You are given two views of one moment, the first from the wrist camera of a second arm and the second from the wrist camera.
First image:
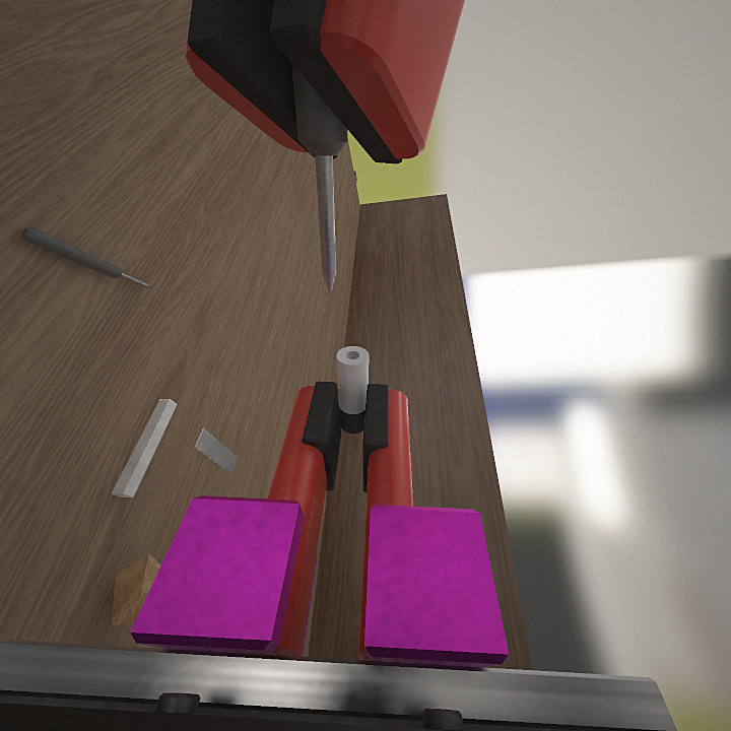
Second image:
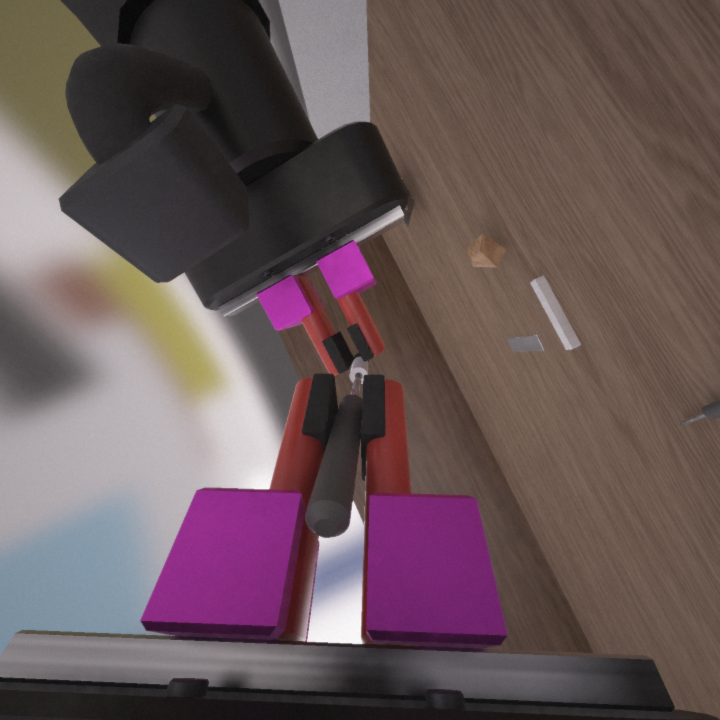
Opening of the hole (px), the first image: (352, 355)
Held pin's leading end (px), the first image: (330, 292)
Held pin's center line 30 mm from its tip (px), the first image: (322, 115)
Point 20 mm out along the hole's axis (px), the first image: (351, 285)
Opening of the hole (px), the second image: (358, 376)
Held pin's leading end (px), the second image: (358, 377)
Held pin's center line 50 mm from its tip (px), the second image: (343, 446)
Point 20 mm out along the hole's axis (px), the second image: (356, 392)
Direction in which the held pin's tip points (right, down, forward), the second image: [0.05, -0.26, 0.96]
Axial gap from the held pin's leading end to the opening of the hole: 20.6 mm
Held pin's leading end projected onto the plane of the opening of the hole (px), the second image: (360, 362)
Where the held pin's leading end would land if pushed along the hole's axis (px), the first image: (334, 367)
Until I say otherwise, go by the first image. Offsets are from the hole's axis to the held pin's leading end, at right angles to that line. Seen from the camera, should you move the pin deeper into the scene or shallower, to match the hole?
Deeper
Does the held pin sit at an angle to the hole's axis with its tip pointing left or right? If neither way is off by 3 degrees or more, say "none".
none
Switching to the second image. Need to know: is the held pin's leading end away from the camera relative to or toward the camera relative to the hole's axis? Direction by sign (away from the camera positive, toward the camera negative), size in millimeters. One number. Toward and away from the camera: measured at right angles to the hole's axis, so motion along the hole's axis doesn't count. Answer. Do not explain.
-7.0
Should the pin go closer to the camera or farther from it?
Farther
